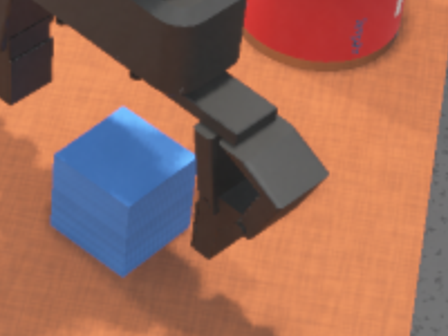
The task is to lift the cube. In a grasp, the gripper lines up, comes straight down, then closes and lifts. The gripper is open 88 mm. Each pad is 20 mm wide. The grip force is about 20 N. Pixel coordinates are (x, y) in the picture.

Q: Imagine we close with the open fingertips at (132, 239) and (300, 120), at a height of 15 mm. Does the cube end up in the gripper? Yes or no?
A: No
